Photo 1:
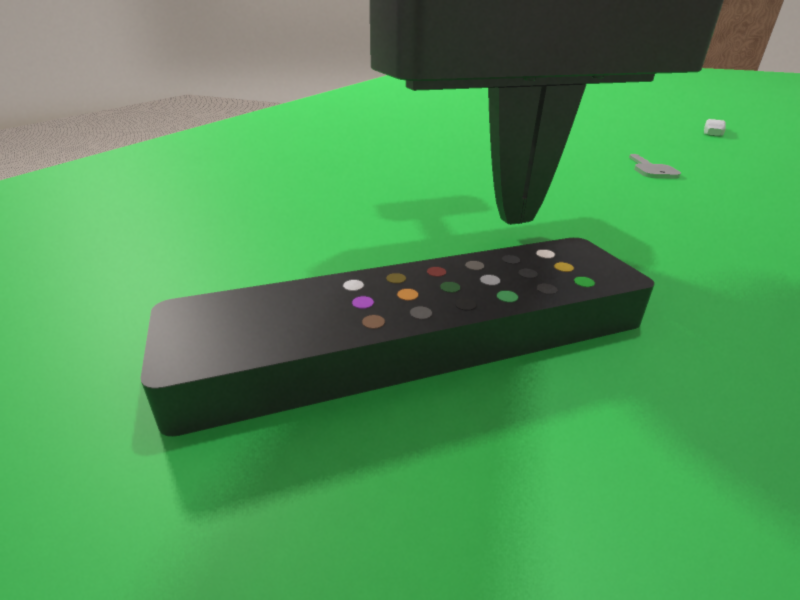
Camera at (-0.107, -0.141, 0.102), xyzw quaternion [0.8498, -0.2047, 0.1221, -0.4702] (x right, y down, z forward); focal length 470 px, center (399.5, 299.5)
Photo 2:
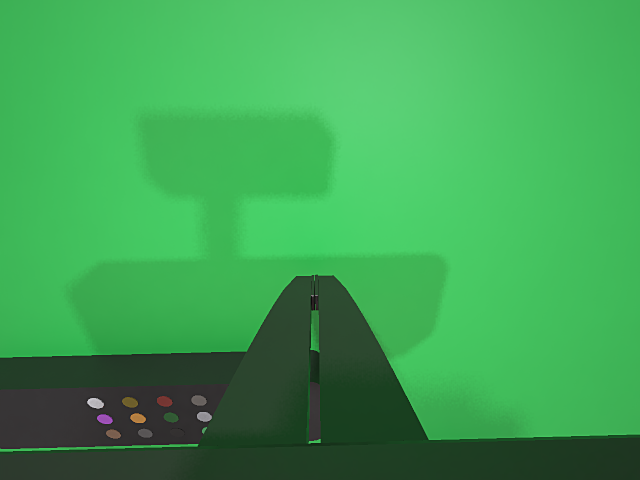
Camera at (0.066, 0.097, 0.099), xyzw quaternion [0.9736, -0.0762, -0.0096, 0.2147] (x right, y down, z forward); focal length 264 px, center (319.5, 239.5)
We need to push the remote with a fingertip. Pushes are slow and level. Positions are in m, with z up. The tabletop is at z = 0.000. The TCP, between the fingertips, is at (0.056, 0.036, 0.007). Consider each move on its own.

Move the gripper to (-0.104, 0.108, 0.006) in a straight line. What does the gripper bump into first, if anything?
Nothing

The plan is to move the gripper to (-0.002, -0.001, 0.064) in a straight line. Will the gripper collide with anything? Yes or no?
No

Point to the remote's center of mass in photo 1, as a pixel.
(417, 314)

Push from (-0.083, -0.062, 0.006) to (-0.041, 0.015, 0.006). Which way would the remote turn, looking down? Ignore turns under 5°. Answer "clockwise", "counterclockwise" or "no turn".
clockwise

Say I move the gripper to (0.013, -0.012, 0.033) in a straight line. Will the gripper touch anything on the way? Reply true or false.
false

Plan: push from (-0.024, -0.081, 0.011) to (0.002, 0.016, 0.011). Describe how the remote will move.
It slides, and turns counterclockwise by about 40° (seen from above).

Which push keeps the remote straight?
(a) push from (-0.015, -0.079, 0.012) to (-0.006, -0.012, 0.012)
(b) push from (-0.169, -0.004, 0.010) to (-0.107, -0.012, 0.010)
(b)

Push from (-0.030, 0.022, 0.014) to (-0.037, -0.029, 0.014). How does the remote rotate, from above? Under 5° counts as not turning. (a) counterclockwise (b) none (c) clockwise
b

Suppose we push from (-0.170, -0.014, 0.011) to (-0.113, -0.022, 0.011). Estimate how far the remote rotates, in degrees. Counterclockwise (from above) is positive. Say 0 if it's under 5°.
0

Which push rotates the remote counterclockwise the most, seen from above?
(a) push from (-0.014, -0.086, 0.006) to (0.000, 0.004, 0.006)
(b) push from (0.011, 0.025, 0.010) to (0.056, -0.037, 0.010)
(a)
